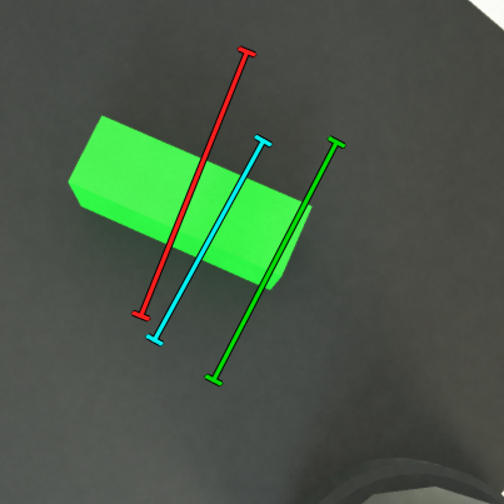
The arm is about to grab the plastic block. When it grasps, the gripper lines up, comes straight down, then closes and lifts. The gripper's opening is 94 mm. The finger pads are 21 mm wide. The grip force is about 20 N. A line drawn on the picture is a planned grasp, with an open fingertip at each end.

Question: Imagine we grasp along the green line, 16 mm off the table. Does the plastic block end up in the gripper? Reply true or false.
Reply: true
